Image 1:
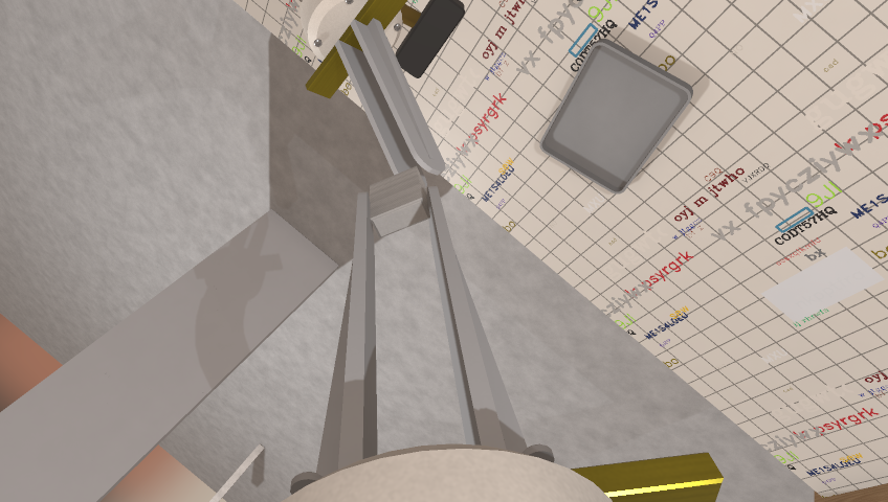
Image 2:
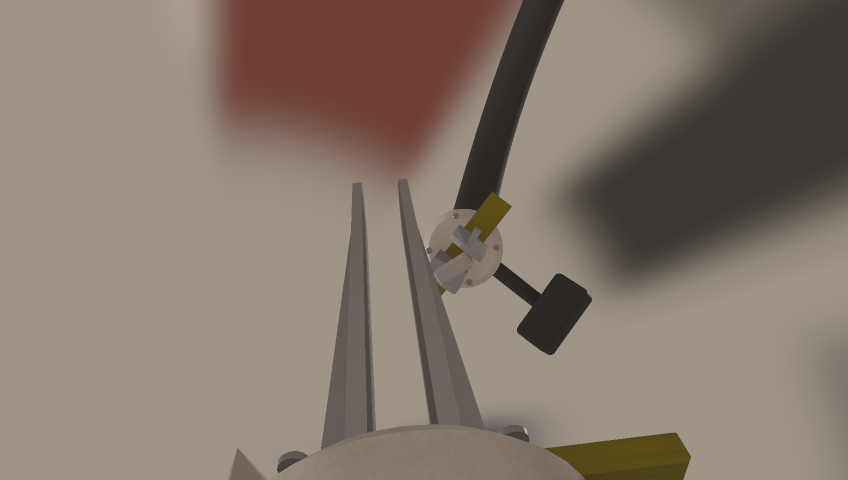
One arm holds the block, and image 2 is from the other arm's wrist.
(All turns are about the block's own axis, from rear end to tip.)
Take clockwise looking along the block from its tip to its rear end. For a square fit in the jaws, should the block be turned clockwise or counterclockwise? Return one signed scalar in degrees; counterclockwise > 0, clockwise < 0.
19

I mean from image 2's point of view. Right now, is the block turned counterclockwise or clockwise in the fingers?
Clockwise

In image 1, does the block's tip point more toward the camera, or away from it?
Away

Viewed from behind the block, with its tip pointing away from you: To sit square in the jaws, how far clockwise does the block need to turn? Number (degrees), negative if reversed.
19
